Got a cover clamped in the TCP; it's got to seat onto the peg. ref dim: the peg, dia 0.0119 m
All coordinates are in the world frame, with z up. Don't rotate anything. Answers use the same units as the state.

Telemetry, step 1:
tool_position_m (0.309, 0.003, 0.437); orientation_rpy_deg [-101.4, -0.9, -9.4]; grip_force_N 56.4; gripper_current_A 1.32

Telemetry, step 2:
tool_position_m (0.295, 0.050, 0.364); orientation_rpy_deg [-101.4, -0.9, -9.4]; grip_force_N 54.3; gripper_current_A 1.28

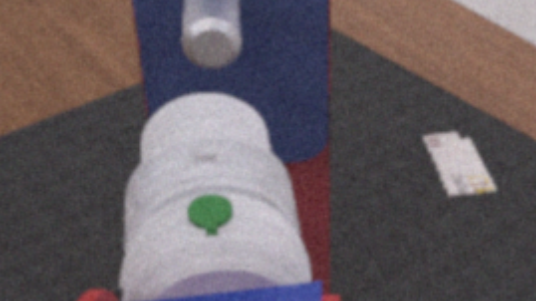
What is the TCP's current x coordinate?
0.295
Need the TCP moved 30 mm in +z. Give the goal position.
(0.295, 0.050, 0.394)
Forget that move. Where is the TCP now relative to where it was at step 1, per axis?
(-0.014, 0.047, -0.073)
